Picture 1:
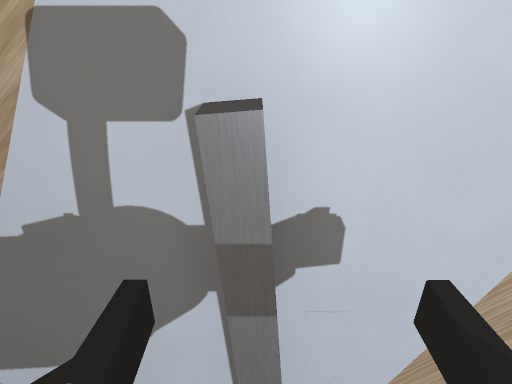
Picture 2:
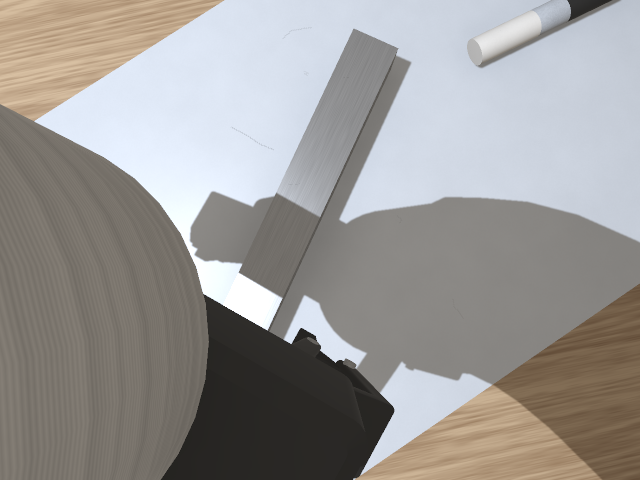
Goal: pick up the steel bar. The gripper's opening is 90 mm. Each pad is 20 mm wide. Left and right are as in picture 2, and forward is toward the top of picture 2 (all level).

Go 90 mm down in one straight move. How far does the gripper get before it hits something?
About 77 mm
